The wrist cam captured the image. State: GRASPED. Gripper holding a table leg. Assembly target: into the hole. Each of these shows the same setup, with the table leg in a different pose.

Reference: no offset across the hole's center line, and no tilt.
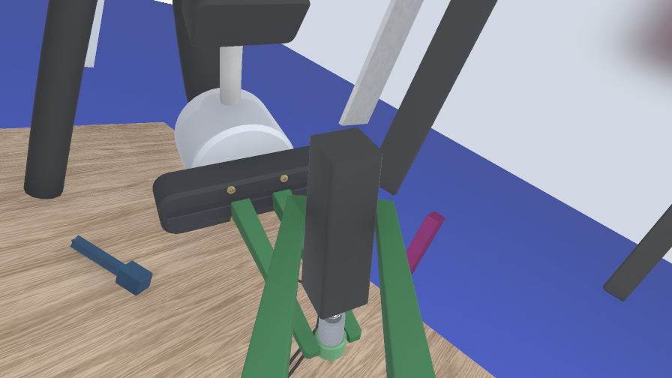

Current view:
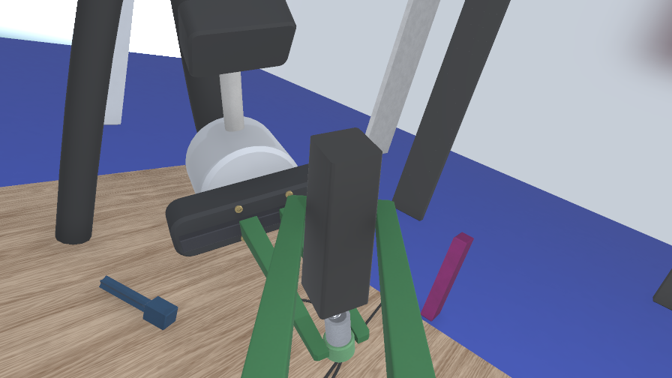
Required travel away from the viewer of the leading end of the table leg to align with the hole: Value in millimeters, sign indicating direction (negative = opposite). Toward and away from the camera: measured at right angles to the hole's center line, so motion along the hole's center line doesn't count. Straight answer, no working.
2
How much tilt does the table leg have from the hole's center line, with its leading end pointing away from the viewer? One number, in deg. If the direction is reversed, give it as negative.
5
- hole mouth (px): [337, 315]
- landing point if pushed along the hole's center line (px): [333, 319]
